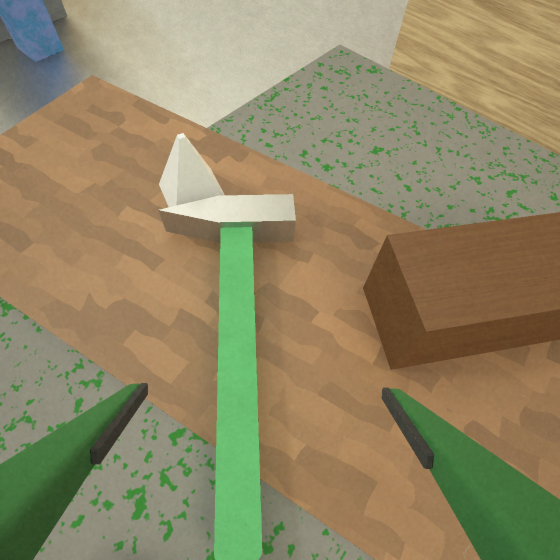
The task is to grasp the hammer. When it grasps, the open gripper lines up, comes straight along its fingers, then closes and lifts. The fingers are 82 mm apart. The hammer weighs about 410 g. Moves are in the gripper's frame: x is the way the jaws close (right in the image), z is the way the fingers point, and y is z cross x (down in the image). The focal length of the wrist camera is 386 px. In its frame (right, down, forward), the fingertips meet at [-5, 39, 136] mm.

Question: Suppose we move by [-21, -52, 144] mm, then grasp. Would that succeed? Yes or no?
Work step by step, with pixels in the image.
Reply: Open fingertips: [180, 224] and [298, 228]
Their height above the table: 24 mm
Way in: clear.
Between the pads: nothing. They close 2 mm short of it.
Answer: No
